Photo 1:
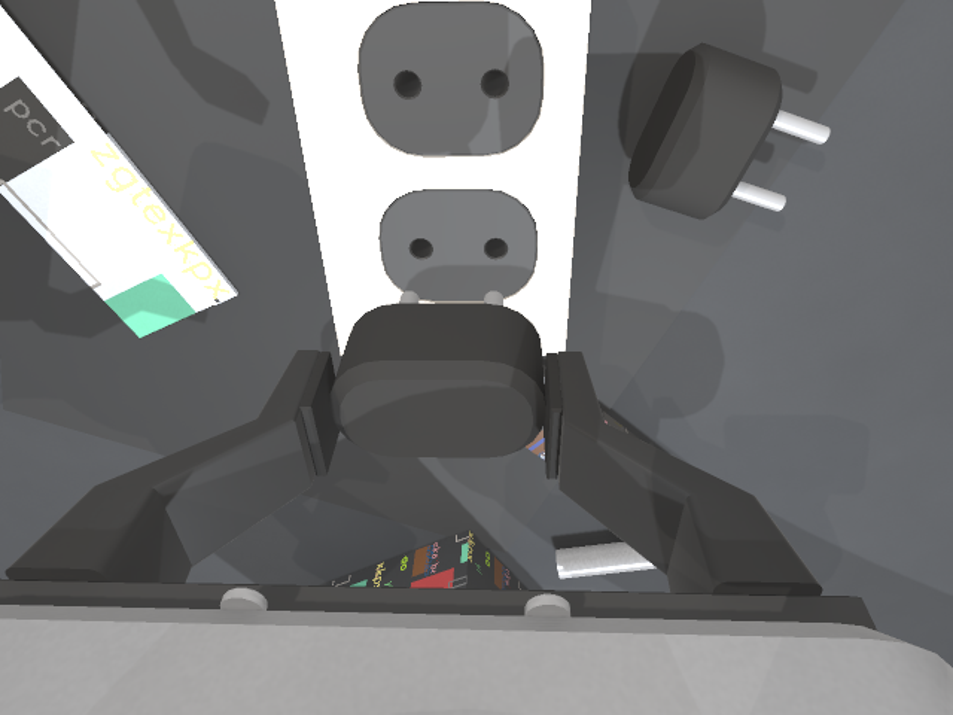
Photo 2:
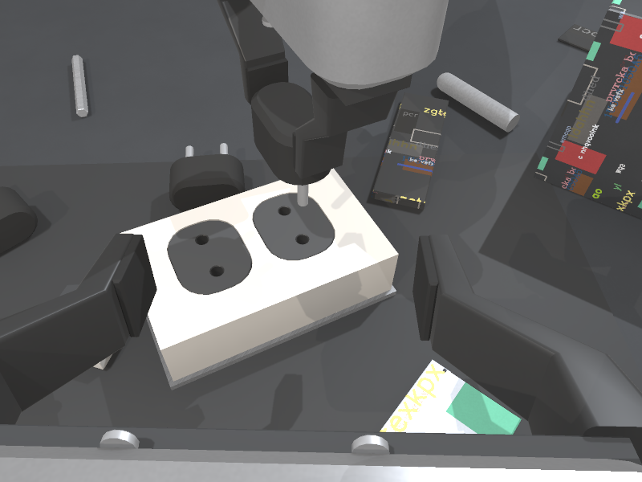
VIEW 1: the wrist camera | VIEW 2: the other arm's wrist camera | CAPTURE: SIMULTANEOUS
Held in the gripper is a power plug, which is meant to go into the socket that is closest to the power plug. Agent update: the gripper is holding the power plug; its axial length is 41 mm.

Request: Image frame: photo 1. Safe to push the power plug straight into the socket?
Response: Yes. It's lined up and straight, so guide it straight in.
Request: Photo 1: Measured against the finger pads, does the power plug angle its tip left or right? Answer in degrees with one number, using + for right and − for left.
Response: 0.0
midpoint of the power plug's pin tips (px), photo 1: (451, 298)
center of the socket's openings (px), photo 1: (458, 249)
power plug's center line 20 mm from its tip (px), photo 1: (445, 350)
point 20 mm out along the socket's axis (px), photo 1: (453, 290)
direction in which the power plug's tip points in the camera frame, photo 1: [0.04, -0.61, 0.79]
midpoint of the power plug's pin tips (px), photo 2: (293, 188)
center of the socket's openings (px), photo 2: (293, 224)
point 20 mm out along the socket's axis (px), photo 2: (292, 193)
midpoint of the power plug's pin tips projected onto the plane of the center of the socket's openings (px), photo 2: (293, 224)
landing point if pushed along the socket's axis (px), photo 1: (457, 249)
